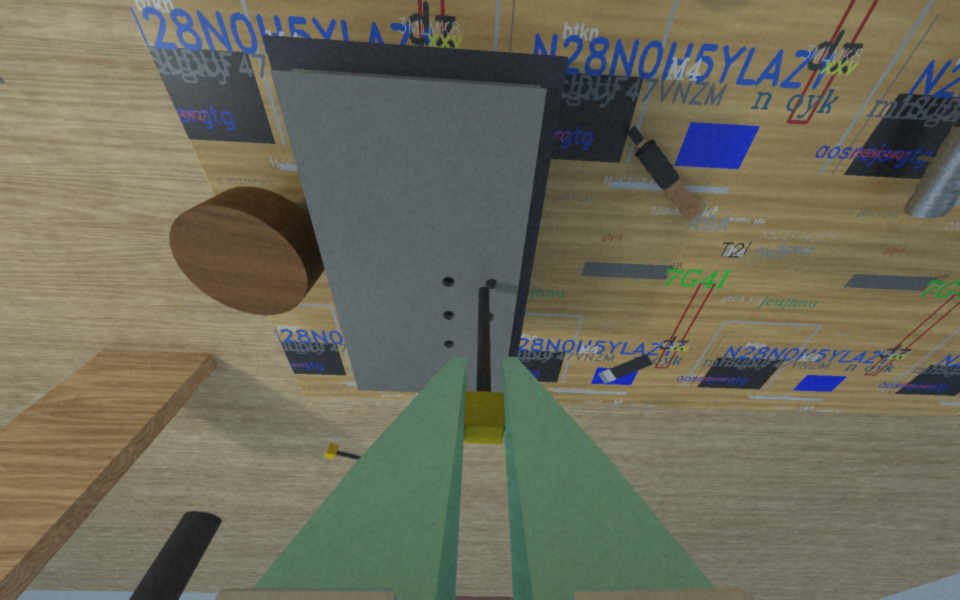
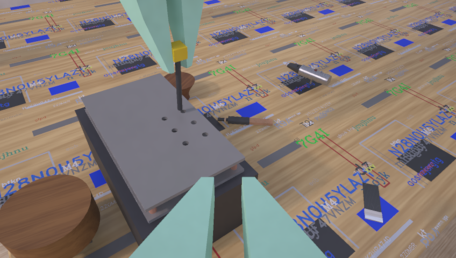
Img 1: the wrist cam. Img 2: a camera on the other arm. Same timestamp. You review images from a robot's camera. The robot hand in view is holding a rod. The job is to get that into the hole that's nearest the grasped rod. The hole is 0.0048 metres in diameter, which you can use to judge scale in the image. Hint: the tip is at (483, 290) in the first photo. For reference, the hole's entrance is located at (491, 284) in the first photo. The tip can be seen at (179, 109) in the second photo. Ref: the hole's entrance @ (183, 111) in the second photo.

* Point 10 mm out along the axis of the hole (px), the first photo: (492, 299)
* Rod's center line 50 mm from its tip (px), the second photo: (177, 54)
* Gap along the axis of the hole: 3.6 mm
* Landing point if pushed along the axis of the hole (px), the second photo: (180, 112)
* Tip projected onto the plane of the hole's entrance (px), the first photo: (483, 284)
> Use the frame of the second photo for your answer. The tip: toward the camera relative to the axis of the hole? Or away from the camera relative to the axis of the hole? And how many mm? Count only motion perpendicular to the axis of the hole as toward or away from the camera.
Toward, 1.7 mm
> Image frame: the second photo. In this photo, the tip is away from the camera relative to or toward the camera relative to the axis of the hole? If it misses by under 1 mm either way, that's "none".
Toward
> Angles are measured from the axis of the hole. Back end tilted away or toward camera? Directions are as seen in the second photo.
toward
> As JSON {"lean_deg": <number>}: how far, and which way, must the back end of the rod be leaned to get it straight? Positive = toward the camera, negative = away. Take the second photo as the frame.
{"lean_deg": -4.2}
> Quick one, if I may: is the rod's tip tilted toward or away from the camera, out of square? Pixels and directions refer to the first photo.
Toward
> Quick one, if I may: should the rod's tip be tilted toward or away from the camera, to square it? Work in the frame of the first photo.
Away
